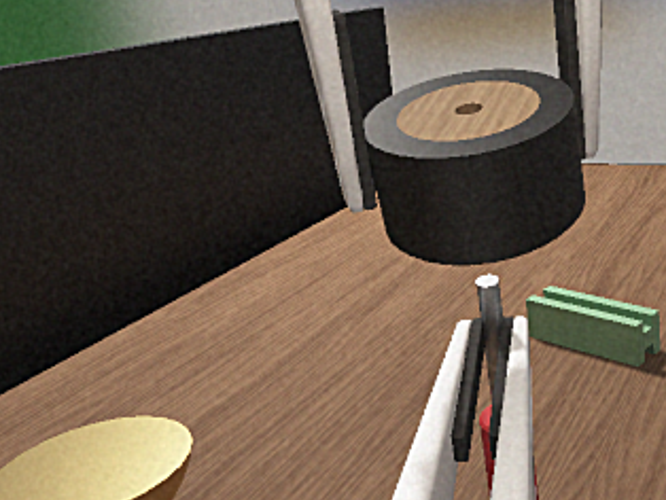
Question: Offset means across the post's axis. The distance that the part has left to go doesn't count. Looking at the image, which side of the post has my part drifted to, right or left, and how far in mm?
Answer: Right, 1 mm
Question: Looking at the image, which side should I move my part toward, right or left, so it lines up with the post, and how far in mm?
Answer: Left, 1 mm
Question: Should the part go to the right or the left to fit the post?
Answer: It should go to the left.
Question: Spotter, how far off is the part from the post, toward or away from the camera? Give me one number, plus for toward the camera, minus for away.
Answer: -3 mm
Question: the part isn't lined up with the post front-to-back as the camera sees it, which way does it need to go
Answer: forward, toward the camera
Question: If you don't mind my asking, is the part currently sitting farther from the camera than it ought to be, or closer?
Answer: farther
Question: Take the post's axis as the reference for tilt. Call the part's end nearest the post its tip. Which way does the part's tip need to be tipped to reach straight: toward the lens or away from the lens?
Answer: Toward the lens, by 4°.
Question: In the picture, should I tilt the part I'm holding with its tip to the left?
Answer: Yes
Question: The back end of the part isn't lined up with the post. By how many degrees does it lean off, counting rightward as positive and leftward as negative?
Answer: -3°
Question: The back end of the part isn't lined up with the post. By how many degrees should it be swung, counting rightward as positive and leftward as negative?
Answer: +3°
